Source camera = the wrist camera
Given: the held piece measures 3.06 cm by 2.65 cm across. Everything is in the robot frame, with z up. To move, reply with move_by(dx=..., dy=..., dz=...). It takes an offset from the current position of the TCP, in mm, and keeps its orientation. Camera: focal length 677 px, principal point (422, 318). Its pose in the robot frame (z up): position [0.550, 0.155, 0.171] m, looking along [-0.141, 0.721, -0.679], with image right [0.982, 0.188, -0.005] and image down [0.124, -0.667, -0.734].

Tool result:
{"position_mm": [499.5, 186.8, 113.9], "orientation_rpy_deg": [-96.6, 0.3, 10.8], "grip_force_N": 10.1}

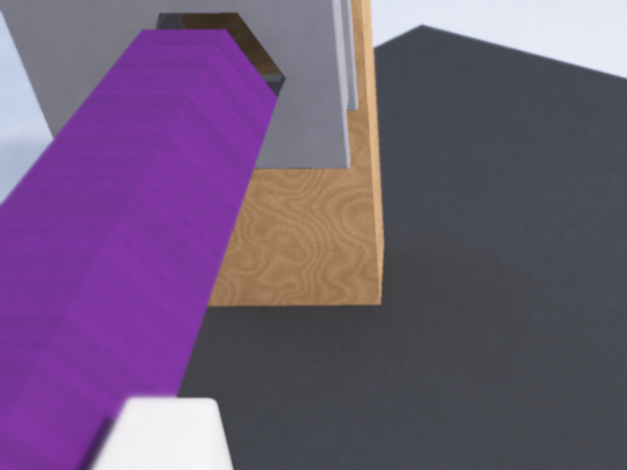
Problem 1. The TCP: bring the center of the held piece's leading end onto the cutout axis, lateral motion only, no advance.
move_by(dx=-0.1, dy=0.0, dz=-1.0)
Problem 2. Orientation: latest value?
[-96.6, 0.3, 10.8]
